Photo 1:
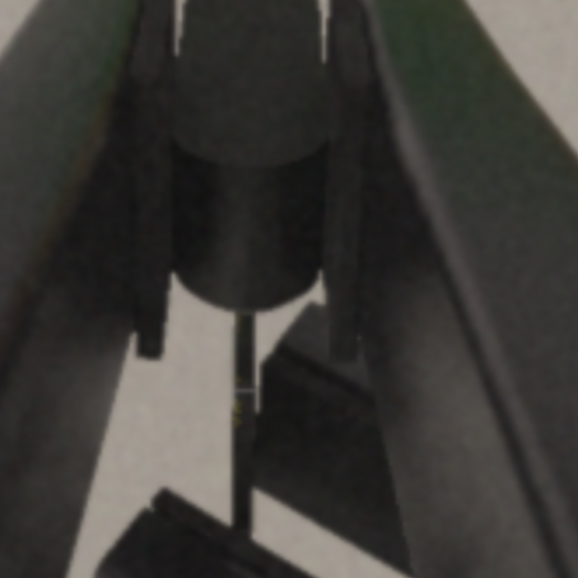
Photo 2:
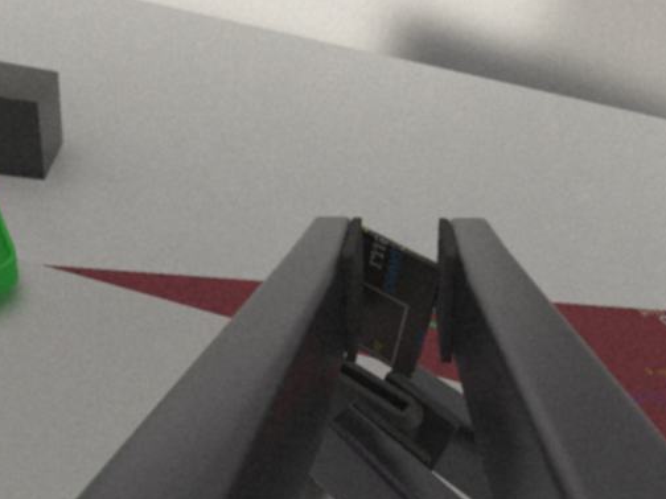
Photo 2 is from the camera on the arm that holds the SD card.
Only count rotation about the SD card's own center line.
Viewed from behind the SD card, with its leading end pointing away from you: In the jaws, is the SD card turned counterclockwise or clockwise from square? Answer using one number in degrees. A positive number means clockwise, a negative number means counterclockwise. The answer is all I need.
33
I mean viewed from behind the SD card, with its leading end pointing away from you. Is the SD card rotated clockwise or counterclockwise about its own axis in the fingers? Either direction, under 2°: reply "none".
Clockwise
